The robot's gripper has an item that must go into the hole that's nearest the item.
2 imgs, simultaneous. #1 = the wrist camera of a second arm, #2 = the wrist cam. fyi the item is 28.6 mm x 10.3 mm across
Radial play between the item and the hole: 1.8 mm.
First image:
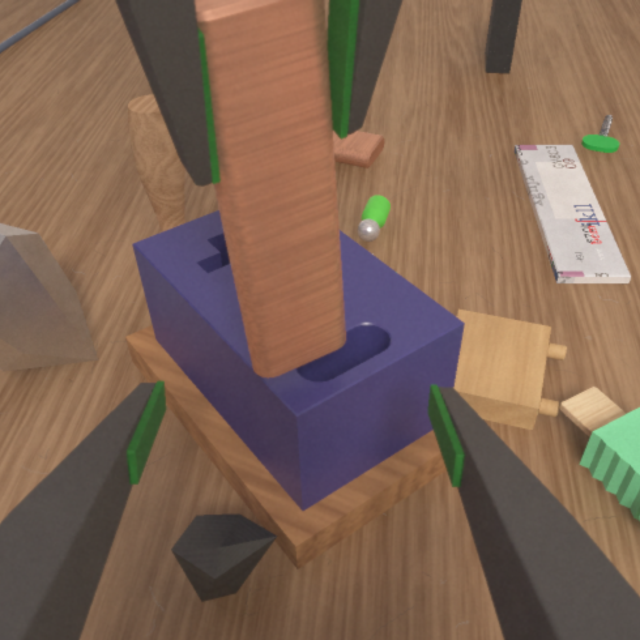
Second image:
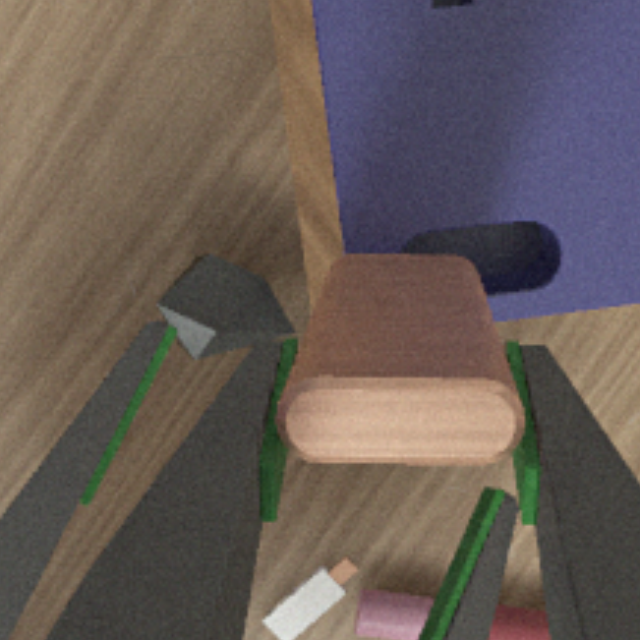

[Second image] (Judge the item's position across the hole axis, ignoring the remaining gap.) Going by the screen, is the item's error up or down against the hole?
The error is down on the screen.

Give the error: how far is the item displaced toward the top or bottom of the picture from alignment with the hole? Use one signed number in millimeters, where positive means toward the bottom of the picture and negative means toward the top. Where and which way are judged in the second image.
+2.1 mm

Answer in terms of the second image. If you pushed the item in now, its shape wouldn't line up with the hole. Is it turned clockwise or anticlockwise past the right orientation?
It's turned clockwise past it.

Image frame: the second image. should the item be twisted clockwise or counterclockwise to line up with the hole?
counterclockwise

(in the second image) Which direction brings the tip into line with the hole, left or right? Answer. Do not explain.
Right

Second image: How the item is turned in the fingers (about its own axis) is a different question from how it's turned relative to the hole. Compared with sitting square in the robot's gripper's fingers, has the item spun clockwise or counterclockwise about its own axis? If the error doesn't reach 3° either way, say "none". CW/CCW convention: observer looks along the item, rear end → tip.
none

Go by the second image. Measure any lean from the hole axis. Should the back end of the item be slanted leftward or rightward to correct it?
It should be slanted rightward.

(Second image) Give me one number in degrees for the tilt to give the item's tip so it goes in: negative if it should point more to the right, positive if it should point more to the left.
+4°
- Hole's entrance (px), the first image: (344, 351)
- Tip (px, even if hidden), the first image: (300, 354)
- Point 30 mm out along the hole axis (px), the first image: (344, 270)
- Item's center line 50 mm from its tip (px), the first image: (280, 204)
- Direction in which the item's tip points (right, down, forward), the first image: [0.06, 0.67, 0.74]
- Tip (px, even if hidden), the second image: (403, 280)
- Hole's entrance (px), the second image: (480, 261)
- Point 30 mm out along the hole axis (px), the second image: (502, 286)
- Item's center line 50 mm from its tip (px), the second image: (402, 337)
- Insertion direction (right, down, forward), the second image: [-0.11, -0.20, 0.97]
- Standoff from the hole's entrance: 8.3 mm
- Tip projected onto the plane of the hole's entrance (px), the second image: (400, 273)
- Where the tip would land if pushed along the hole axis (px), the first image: (301, 374)

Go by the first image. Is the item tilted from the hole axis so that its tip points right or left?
Right

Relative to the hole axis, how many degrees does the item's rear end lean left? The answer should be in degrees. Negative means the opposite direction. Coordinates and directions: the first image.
3

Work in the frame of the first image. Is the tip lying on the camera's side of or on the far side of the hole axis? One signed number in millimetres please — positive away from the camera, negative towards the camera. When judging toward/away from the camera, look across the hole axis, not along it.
-9.5

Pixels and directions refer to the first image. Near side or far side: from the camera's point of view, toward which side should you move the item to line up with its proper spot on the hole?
Far side

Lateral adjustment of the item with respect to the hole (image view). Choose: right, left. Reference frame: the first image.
Right

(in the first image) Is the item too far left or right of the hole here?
left

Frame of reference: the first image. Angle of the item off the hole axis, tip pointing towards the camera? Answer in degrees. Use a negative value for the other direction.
-2

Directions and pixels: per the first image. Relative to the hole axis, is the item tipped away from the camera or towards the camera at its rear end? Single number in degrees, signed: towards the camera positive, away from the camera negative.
2
